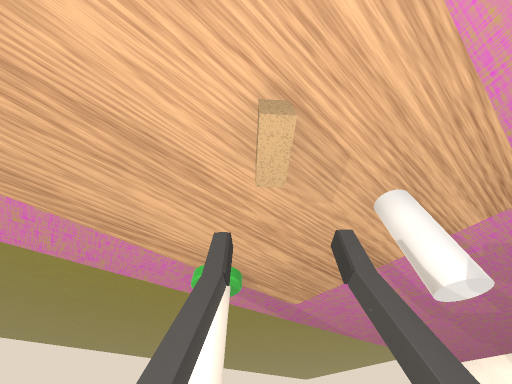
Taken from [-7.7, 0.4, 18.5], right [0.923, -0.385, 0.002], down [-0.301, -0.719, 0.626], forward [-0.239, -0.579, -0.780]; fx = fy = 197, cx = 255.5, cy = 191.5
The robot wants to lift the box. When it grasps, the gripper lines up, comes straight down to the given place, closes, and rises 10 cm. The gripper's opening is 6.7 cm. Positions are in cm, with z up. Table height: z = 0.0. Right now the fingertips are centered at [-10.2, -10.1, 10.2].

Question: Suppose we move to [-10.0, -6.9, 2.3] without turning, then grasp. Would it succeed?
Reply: Yes

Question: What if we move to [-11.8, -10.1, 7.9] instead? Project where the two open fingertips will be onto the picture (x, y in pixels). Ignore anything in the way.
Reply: [216, 220] and [302, 218]

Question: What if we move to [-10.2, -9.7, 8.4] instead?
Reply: [232, 216] and [324, 214]
